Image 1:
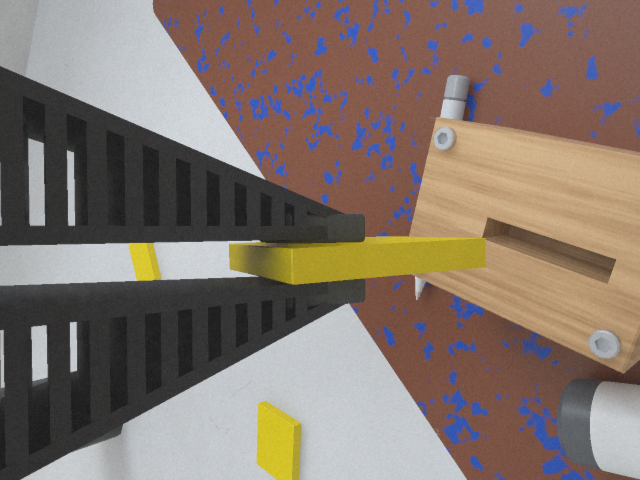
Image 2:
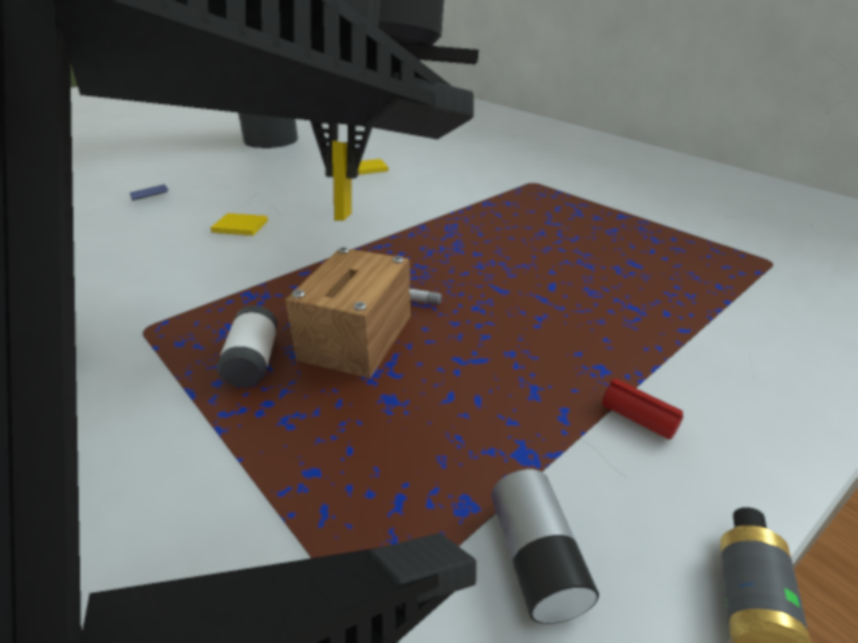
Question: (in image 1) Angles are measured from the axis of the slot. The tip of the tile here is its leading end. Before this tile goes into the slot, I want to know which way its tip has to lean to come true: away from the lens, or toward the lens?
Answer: Away from the lens

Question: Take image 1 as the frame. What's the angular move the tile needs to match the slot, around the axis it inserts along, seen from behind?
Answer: 19.0 degrees clockwise

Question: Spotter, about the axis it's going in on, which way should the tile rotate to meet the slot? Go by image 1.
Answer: Clockwise

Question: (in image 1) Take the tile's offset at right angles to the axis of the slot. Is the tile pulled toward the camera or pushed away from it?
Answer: pushed

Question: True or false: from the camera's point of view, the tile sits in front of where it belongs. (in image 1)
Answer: False

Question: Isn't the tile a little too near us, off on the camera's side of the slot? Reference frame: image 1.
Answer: No

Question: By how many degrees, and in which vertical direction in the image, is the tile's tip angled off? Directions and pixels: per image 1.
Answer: 5.5° down

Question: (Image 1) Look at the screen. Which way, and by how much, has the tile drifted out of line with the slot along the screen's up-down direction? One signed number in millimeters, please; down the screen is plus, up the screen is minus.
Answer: -4.7 mm
